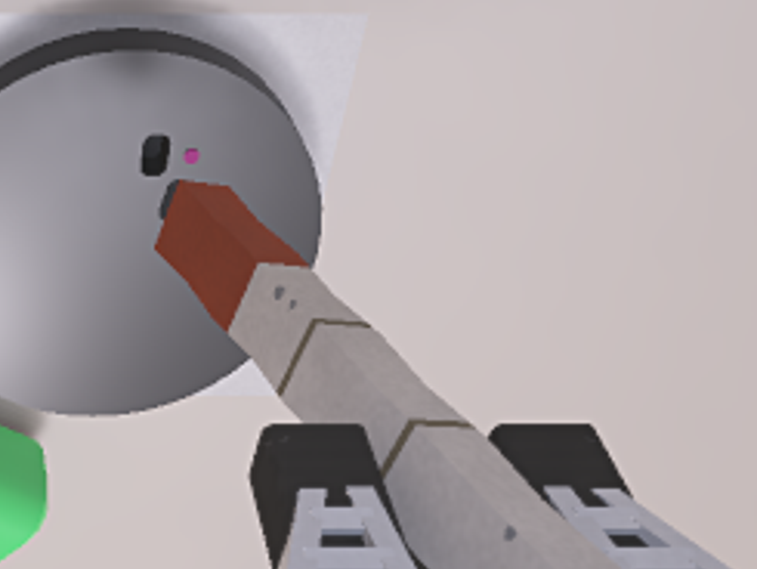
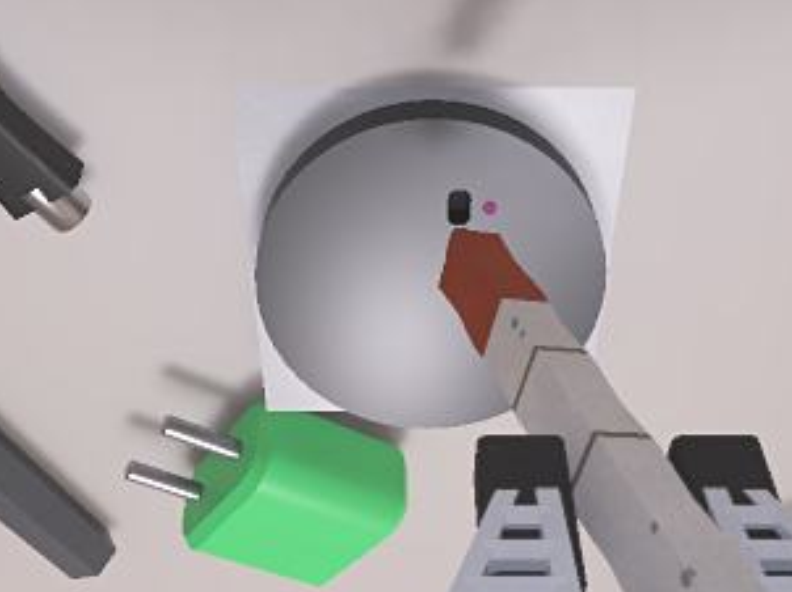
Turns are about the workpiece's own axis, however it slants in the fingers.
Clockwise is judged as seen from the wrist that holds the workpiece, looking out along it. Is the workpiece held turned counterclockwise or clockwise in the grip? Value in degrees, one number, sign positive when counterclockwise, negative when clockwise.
-13.8
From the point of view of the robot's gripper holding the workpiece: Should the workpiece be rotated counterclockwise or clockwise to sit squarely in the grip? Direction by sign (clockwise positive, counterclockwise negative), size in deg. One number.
-13.8
